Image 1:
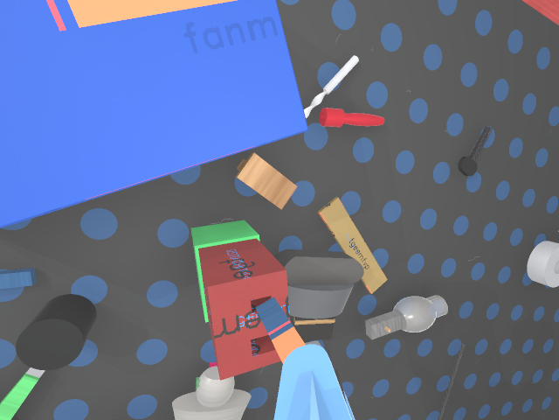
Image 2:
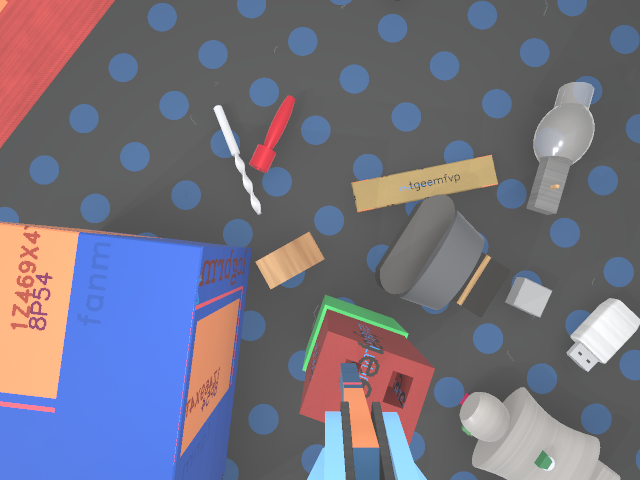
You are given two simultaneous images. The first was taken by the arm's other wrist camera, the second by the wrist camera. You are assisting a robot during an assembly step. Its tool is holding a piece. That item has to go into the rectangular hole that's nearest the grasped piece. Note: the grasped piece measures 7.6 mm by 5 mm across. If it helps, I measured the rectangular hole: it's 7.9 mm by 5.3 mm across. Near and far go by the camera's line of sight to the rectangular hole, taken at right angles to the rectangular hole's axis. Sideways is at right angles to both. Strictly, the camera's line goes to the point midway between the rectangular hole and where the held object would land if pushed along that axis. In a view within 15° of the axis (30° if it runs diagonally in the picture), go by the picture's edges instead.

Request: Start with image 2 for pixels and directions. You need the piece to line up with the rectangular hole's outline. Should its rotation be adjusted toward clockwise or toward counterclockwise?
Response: It should be adjusted toward clockwise.
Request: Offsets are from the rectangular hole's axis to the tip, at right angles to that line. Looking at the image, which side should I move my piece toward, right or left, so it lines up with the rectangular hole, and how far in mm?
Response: Right, 0.9 mm
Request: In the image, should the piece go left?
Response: No
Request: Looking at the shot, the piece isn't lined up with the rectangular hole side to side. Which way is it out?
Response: Left
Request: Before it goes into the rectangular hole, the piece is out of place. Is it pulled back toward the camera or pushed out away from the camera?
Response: Pulled back
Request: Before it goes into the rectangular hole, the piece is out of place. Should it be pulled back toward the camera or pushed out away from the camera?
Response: Pushed out
